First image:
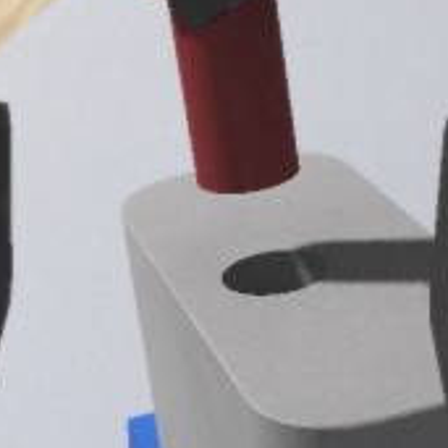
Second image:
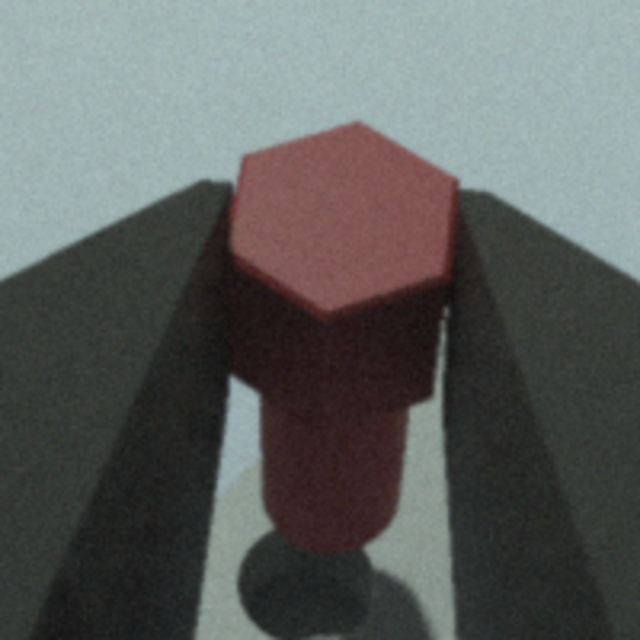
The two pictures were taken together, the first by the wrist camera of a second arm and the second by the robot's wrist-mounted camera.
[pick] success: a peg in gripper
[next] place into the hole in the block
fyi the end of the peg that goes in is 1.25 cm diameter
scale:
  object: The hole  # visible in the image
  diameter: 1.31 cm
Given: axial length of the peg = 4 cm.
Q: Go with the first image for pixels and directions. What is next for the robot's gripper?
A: Move the peg 1.6 mm right and 3.7 mm to the near side. Then guide it straight in.
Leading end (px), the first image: (248, 174)
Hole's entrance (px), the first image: (275, 272)
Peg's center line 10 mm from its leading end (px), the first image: (236, 95)
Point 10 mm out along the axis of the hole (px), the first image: (264, 195)
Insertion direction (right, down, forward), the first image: [0.14, 0.91, 0.38]
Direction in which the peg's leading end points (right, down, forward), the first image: [0.16, 0.91, 0.38]
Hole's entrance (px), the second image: (306, 583)
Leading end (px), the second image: (330, 491)
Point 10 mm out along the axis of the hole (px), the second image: (308, 534)
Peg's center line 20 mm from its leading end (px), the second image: (336, 368)
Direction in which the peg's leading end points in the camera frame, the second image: [0.00, 0.56, 0.83]
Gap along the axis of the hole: 11.5 mm
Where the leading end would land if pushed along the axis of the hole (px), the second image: (327, 550)
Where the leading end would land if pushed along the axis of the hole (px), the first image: (259, 261)

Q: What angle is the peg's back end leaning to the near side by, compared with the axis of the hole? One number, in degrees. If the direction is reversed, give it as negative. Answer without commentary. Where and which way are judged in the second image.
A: -1

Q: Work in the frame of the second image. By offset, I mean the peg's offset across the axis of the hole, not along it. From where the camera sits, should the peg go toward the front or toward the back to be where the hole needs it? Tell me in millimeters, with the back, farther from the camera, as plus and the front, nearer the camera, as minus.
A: -3.6 mm
